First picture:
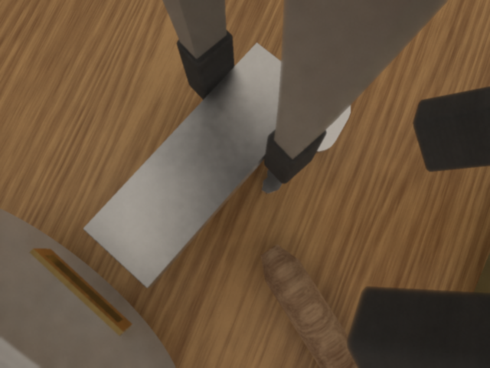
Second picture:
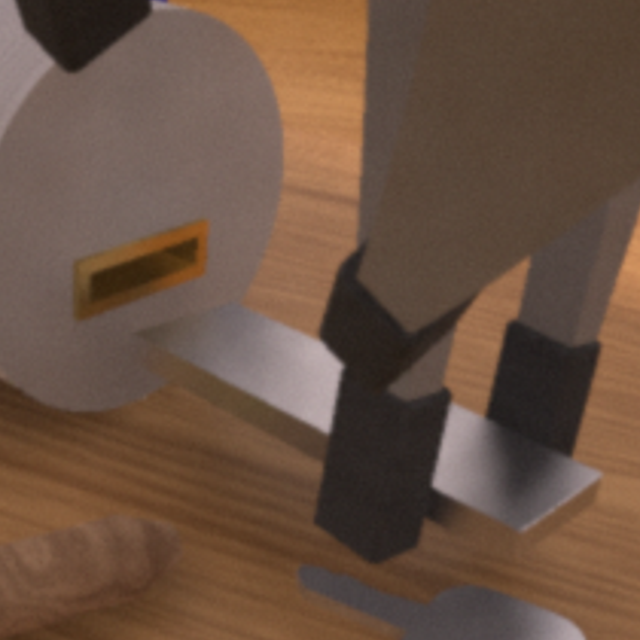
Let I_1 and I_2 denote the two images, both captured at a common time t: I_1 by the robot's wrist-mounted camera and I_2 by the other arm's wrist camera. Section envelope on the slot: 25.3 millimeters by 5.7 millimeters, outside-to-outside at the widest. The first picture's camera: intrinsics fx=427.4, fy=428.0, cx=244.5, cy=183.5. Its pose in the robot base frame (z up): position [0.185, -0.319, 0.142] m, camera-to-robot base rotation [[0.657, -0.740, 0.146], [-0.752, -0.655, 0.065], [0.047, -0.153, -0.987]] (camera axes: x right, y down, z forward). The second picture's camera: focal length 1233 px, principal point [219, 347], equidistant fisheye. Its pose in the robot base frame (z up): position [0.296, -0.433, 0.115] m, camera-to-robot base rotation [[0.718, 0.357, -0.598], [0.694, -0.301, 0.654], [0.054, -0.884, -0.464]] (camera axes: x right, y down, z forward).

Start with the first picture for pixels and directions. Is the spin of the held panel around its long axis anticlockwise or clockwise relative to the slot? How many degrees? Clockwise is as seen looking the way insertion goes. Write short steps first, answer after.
Across its tip, its midline runs from [86, 229] to [148, 288]
Matched to the slot, that would run from [84, 229] to [149, 287]
So it's rolled about 5° clockwise
Final answer: clockwise, 5 degrees
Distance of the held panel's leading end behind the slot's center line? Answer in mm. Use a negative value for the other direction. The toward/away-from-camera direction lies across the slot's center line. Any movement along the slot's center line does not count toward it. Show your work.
The first picture: tip at [117, 258], slot at [84, 287]
The second picture: tip at [182, 329], slot at [145, 269]
Let g be the gap along the axis, d the offset away from the first picture's camera, and s the offset to the right in the first picture
s ≈ 1.1 mm
In the first picture it looks 11.1 mm out along the axis: 0.97 g + 0.26 d = 11.1
In the second picture it looks 6.7 mm across the axis (down is positive): 0.73 d + 0.68 s = 6.7
Solving: g = 9.3 mm, d = 8.2 mm
Final answer: +8.2
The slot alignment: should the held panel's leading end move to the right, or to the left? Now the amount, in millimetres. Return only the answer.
left, 1.1 mm
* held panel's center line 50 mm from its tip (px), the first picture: [234, 129]
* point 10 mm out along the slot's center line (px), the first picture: [111, 258]
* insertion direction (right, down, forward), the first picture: [-0.66, 0.74, -0.15]
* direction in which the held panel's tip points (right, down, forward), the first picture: [-0.65, 0.74, -0.15]
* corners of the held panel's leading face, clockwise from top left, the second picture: [131, 332], [233, 301], [229, 327], [129, 359]
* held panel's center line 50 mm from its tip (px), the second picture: [418, 446]
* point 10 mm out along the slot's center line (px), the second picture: [186, 288]
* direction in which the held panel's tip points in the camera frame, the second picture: [-0.72, -0.36, 0.59]
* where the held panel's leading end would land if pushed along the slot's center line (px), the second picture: [146, 311]
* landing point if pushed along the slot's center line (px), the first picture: [93, 284]
